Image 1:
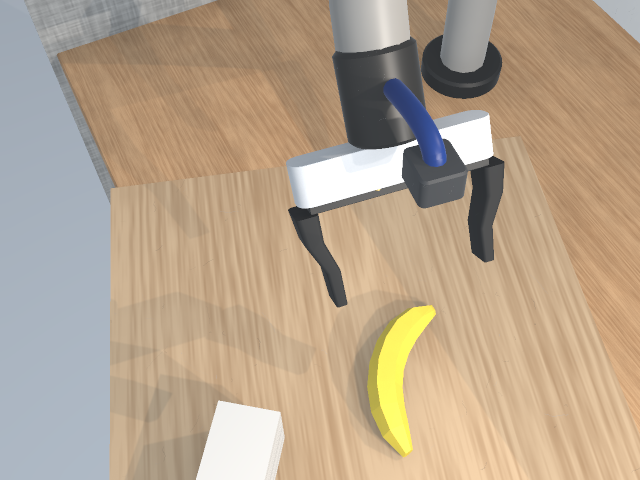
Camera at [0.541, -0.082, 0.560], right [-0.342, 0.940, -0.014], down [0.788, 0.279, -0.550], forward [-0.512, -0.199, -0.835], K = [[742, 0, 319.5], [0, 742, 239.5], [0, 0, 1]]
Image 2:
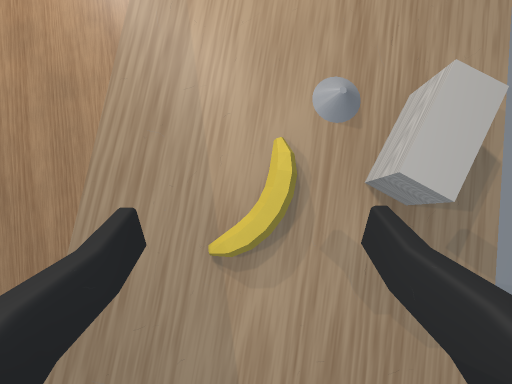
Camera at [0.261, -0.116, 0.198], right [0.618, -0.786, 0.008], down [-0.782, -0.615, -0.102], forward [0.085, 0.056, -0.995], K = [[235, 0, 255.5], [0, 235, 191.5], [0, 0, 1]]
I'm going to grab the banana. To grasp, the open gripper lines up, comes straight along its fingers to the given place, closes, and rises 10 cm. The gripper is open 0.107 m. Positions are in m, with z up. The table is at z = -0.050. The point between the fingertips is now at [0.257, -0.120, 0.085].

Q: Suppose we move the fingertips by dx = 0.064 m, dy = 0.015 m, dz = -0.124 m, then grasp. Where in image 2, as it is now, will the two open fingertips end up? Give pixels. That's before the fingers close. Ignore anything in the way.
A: [229, 163] and [333, 162]

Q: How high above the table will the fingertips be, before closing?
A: 0.011 m

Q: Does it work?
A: Yes

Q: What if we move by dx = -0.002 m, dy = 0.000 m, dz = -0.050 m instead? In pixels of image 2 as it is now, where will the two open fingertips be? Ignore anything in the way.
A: [173, 227] and [329, 225]

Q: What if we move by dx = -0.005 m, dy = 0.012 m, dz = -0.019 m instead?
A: [135, 220] and [327, 219]

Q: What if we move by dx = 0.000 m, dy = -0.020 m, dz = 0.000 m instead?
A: [173, 254] and [399, 252]

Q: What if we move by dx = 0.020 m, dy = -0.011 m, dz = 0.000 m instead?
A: [186, 208] and [408, 207]
